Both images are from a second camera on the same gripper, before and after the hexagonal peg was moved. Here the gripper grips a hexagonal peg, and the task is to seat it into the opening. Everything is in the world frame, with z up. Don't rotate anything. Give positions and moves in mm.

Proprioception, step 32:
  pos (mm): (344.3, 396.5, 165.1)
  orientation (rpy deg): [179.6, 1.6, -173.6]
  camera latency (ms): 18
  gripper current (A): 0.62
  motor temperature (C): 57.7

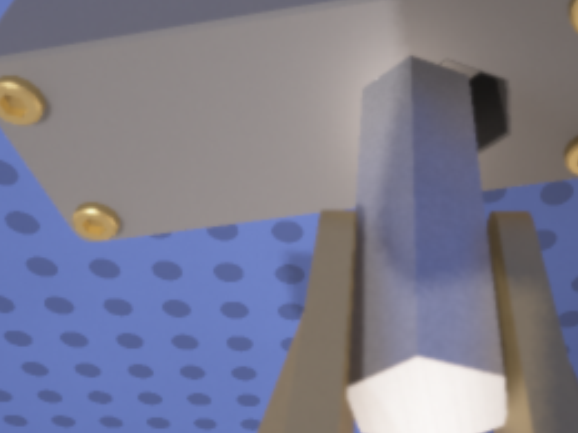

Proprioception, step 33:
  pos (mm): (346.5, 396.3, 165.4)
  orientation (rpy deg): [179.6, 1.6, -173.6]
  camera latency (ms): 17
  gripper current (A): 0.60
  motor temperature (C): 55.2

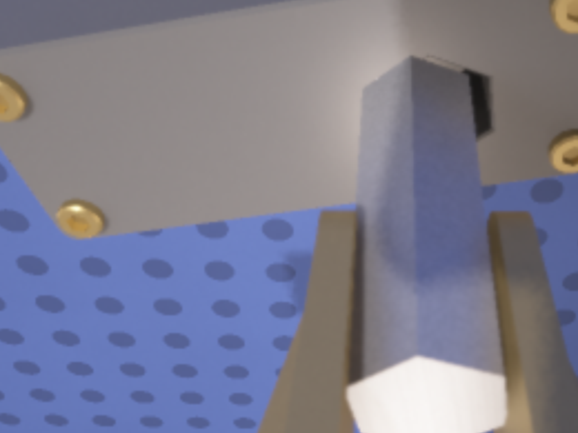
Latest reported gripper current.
0.60 A
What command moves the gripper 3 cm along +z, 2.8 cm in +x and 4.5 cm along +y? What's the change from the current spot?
(28.0, 45.0, 30.0)
